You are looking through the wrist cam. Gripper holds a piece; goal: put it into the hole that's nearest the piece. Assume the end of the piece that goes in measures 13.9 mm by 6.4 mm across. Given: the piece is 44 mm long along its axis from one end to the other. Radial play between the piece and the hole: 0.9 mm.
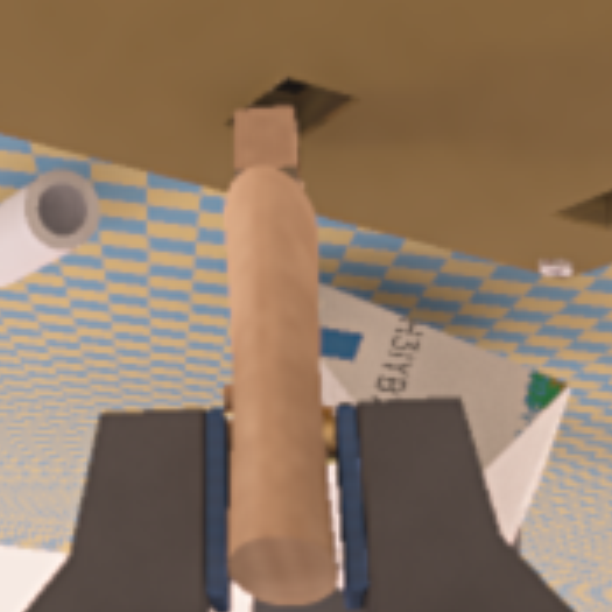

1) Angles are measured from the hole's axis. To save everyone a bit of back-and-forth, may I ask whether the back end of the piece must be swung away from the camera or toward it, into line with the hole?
Away
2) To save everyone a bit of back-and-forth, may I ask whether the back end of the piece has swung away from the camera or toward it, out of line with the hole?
Toward
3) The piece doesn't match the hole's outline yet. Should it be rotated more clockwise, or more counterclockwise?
It should be rotated more clockwise.
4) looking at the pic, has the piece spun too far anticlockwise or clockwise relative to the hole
anticlockwise
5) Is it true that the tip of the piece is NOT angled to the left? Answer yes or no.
no
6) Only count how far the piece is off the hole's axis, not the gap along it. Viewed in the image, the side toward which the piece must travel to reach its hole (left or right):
Right
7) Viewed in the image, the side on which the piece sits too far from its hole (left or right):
Left
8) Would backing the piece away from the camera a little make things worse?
Yes
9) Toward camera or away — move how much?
4.0 mm toward the camera.
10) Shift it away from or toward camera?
Toward
